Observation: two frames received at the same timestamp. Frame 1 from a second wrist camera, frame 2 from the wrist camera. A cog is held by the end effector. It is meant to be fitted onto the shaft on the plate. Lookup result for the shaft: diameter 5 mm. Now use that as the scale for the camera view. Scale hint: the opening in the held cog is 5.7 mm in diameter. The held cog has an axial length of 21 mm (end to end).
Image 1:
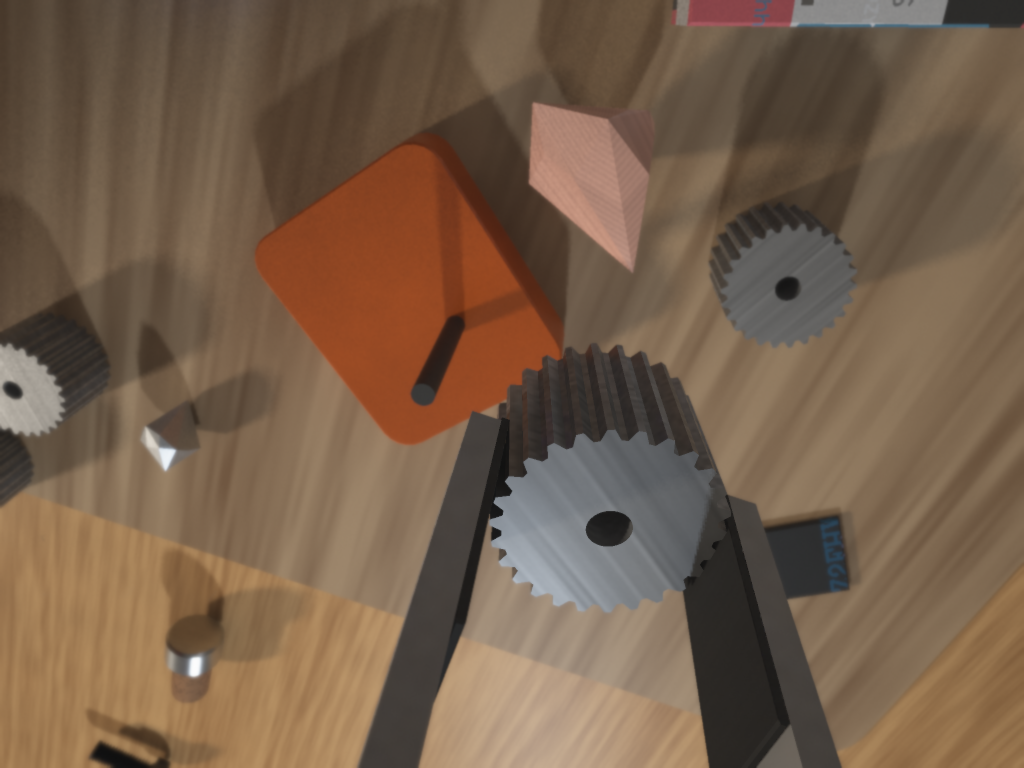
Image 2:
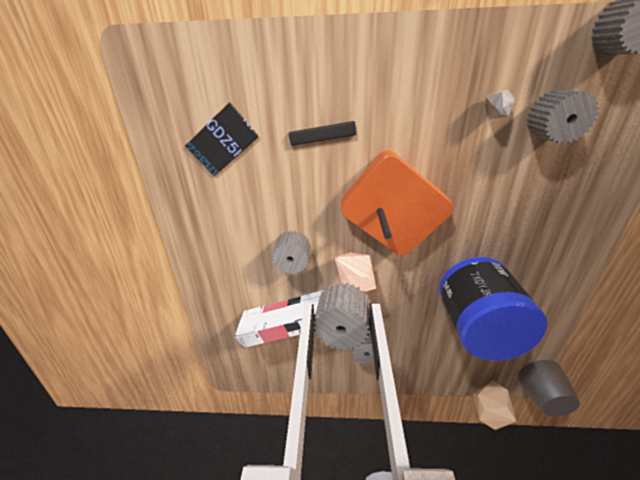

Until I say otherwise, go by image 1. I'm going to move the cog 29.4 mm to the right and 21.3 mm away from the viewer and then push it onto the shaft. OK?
No. That move goes the wrong way. Tilt the cog's rear end 6.4 degrees to the left and 2.1 degrees toward the viewer, pivoting on its leading end. Shift the cog 29.4 mm to the left and 21.3 mm away from the viewer. Then guide it straight on.
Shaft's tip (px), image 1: (422, 395)
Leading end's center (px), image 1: (593, 431)
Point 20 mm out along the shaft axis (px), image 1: (398, 448)
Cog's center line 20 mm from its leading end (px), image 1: (608, 524)
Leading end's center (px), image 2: (344, 303)
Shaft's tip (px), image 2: (387, 235)
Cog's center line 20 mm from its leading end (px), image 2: (340, 328)
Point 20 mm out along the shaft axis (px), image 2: (393, 253)
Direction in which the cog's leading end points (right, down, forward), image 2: [0.16, -0.47, 0.87]
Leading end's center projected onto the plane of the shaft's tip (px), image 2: (343, 268)
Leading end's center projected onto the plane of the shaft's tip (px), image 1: (594, 338)

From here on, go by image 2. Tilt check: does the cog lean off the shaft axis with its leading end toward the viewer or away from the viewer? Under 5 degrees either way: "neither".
neither
